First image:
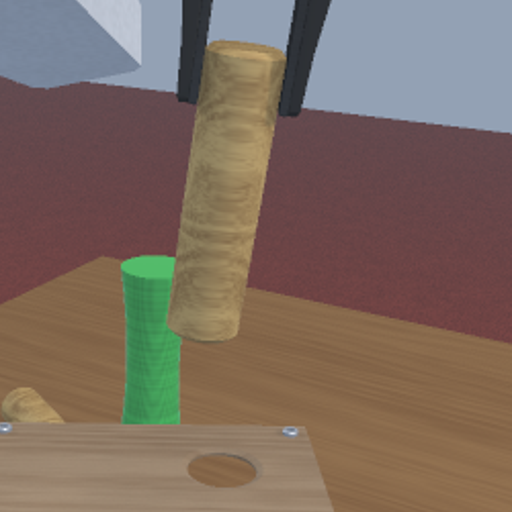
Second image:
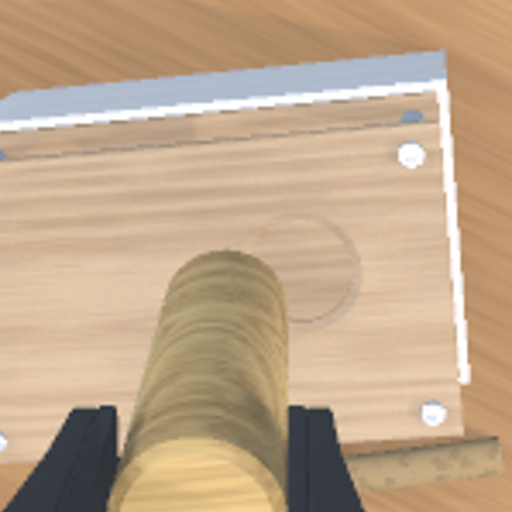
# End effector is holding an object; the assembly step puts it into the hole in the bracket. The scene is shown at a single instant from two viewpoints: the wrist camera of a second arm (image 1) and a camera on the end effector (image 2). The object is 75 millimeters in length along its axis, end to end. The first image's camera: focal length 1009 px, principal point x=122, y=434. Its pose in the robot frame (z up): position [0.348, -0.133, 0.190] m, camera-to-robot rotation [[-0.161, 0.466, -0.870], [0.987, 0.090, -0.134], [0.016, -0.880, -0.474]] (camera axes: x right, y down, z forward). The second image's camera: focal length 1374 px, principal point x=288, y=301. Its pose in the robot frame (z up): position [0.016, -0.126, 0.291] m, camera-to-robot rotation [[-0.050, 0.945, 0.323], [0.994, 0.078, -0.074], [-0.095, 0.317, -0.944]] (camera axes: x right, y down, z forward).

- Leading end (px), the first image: x=201, y=331
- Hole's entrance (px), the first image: x=222, y=466
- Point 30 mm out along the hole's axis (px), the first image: x=228, y=372
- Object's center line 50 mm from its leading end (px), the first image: x=230, y=149
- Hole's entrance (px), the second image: x=299, y=273
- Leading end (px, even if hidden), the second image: x=226, y=306
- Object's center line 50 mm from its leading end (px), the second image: x=209, y=433
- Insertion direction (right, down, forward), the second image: [0.09, -0.32, 0.94]
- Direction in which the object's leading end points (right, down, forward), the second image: [0.00, -0.32, 0.95]
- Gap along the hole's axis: 39.3 mm
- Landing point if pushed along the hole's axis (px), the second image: x=255, y=239
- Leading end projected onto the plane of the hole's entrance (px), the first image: x=194, y=454

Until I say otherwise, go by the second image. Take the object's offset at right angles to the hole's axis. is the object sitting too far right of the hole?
no

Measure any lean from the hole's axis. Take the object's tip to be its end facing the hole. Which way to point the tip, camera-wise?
Toward the camera.

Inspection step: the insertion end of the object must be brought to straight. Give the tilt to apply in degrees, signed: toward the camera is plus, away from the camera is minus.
1.9°

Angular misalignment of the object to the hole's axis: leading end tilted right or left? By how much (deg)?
Left, 5.1°

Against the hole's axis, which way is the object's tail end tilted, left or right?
Right

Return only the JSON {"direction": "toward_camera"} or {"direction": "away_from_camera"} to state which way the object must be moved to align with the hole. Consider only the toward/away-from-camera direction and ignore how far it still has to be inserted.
{"direction": "away_from_camera"}

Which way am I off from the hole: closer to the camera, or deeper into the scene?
Closer to the camera.

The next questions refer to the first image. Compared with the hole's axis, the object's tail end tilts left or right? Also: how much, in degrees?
Right, 5.4°

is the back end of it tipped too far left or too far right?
right
